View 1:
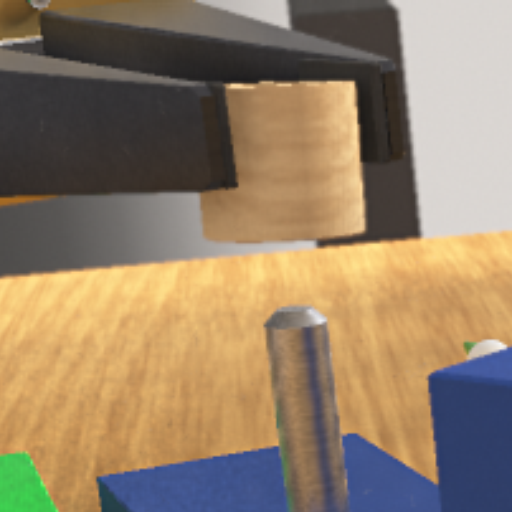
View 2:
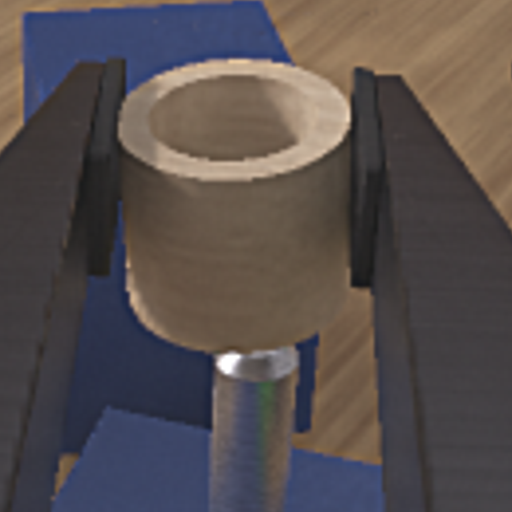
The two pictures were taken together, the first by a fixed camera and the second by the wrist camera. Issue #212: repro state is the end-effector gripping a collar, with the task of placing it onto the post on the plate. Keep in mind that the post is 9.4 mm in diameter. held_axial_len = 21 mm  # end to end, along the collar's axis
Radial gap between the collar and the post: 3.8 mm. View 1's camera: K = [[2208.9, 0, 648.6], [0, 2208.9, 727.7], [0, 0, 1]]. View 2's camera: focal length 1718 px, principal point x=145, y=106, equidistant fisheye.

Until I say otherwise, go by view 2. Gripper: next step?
Swing the collar's top 4° right, pivoting on its bottom. Shift the collar 4.1 mm to the far side. Then push it straight on.
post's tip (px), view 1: x=293, y=308
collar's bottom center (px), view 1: x=284, y=234
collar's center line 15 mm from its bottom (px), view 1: x=276, y=129
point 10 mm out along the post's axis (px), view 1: x=285, y=239
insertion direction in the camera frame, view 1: [0.07, 0.93, 0.37]
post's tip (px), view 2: x=257, y=341
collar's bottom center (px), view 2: x=239, y=287
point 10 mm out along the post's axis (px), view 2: x=261, y=267
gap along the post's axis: 10.0 mm
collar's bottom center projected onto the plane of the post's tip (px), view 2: x=235, y=362
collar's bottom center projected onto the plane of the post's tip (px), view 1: x=293, y=302
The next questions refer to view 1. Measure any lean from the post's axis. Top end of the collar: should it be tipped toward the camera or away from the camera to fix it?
toward
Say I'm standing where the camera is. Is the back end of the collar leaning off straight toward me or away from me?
Away
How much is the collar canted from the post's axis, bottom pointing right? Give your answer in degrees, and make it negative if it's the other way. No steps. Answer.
-3
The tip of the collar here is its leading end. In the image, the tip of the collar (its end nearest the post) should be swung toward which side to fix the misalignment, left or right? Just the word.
right
